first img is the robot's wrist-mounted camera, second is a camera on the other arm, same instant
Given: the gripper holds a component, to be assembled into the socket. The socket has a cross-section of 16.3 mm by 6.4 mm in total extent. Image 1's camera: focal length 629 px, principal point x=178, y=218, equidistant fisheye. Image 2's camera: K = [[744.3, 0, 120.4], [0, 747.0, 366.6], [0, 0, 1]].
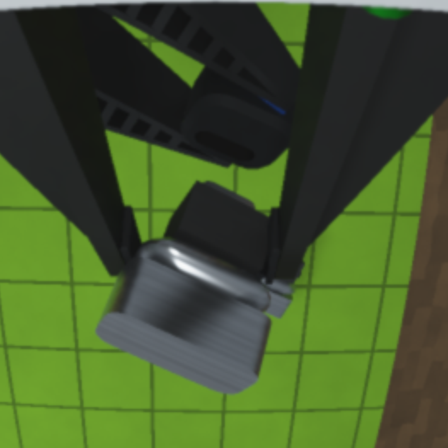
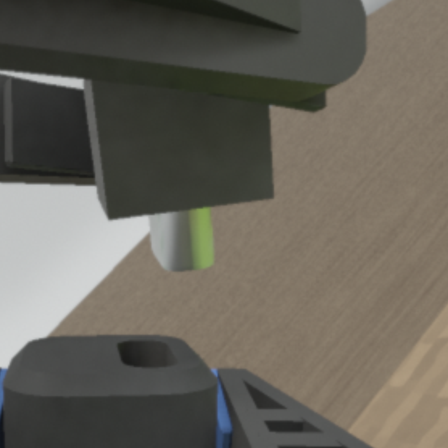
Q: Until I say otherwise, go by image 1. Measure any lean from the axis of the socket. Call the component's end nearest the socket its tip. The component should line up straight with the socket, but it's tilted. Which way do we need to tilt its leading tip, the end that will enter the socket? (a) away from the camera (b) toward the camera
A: b
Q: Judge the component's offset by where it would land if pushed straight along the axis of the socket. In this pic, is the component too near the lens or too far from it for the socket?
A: Too far
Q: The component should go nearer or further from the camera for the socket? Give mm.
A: Nearer, 6.2 mm.
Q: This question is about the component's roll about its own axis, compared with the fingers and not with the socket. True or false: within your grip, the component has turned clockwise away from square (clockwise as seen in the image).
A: True
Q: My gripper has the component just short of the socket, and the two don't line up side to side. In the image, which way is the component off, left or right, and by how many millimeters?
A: Right, 3.6 mm
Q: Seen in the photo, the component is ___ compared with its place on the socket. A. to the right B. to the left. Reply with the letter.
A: A
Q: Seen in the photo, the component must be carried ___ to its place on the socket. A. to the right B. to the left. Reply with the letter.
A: B
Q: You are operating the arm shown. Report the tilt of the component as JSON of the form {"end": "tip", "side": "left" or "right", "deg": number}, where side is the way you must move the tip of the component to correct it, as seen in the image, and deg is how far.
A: {"end": "tip", "side": "left", "deg": 4.2}
